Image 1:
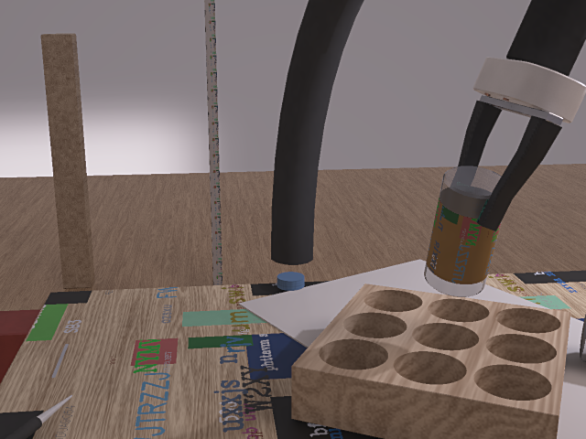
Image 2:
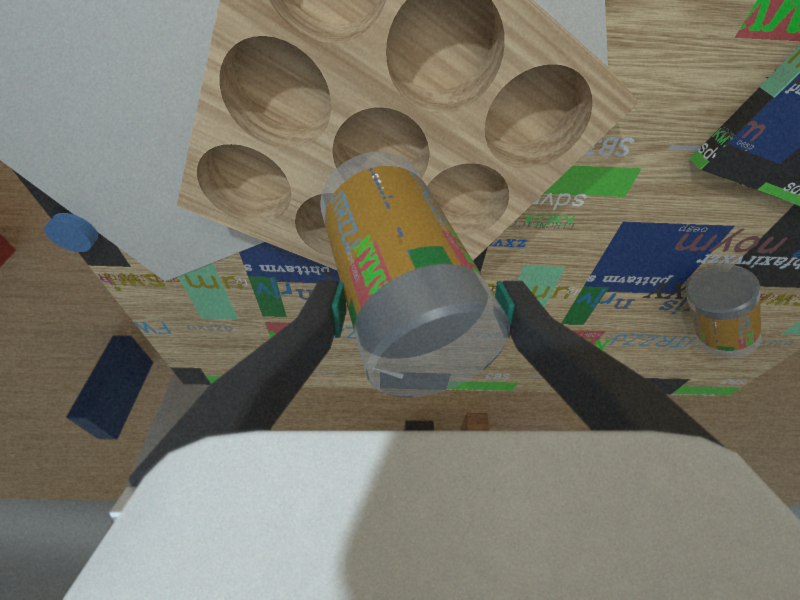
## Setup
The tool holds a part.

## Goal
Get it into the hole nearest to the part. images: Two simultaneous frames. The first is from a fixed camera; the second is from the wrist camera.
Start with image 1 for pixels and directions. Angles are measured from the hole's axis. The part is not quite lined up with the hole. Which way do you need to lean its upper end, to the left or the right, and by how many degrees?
To the left, 7.3°
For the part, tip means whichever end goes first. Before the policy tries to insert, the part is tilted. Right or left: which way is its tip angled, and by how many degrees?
Left, 7.3 degrees
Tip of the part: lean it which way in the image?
Right
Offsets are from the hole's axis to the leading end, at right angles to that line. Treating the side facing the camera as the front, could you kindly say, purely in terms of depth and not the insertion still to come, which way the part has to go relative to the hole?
Toward the front
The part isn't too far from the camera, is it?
Yes, it is.
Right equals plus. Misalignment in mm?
4.5 mm
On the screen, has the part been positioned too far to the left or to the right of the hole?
It has been positioned too far to the right.
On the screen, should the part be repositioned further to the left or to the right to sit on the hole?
It should be repositioned further to the left.
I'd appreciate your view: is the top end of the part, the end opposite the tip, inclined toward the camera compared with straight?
Yes
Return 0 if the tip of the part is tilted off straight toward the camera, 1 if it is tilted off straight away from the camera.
1
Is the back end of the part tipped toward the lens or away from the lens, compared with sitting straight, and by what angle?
Toward the lens, 15.1°
